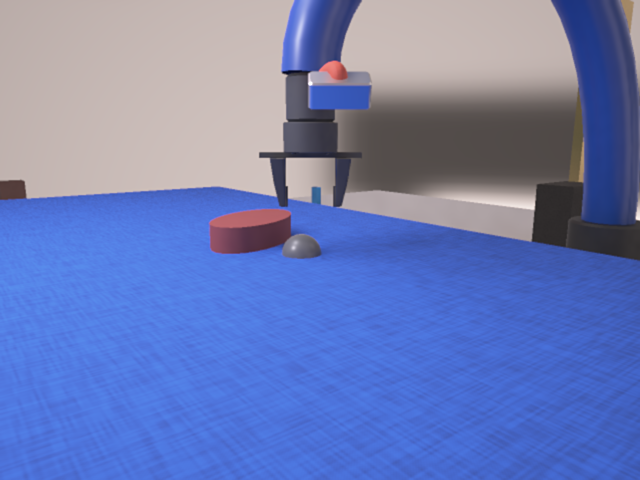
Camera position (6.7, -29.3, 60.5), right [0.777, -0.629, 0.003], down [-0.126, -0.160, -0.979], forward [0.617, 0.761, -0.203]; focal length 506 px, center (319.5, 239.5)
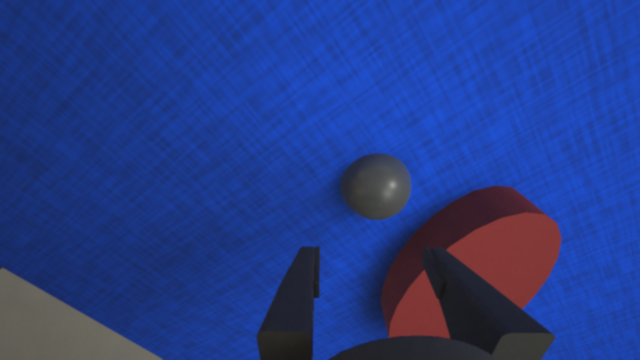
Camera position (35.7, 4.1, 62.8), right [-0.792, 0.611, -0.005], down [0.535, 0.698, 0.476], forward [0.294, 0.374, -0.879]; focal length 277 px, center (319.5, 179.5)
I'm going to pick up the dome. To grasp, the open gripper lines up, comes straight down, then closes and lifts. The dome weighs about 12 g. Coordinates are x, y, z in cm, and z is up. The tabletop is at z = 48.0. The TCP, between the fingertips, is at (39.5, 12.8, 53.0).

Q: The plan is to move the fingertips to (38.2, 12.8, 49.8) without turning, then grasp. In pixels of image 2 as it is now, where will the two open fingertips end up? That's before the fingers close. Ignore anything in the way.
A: (339, 202) and (425, 202)

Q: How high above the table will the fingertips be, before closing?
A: 1.8 cm

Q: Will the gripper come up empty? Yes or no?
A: Yes
